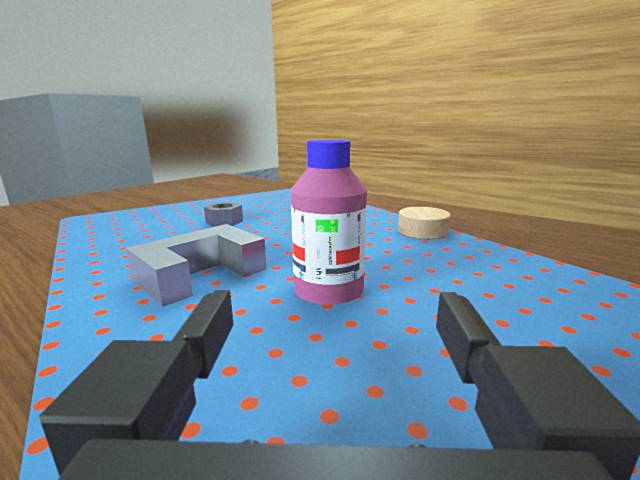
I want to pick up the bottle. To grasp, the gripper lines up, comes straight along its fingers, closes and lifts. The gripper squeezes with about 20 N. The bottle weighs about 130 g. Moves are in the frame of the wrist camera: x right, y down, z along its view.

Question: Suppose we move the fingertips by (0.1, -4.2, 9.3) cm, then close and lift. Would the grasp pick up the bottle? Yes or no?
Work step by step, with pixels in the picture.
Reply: Open fingertips: (267, 219) and (392, 219)
Their height above the table: 5.4 cm
Way in: clear.
The fingers overlap it by 2.0 cm from their tips.
Width at the pads: 4.8 cm
Once gripped, the pads press on it about 15° from head-on.
Weight: about 130 g
Center of mass: (328, 230)
The pads can hold that.
Answer: Yes
